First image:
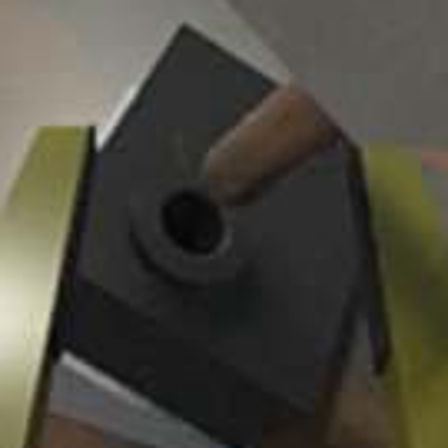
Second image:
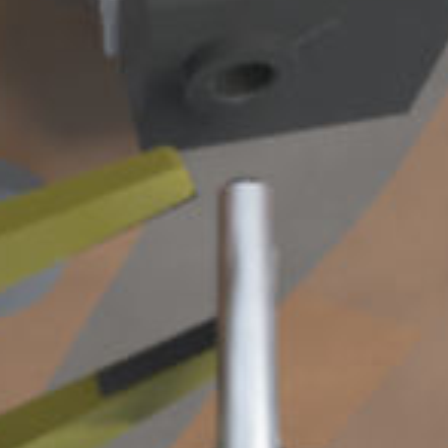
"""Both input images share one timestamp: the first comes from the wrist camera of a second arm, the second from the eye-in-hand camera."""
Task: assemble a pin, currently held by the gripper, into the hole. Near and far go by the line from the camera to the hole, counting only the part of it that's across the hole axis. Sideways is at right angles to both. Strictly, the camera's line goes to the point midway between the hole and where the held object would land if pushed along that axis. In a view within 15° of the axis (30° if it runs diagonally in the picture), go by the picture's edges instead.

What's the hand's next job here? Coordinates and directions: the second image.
Swing the pin's tail end 14 degrees to the right and 2 degrees further from the camera, pivoting on its tip. Shift the pin 5.0 mm to the right and 3.6 mm further from the camera. Then guide it straight in.
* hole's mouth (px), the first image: [195, 222]
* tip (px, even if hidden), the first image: [230, 177]
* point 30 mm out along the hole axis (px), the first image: [276, 136]
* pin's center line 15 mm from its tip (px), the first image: [270, 146]
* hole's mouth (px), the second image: [243, 82]
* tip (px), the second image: [245, 186]
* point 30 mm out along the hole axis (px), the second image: [283, 221]
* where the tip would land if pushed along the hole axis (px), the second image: [216, 81]
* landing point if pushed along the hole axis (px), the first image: [173, 239]
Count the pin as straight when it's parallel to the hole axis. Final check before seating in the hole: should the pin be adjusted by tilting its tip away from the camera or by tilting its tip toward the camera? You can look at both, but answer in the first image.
It should be adjusted by tilting its tip 13° toward the camera.
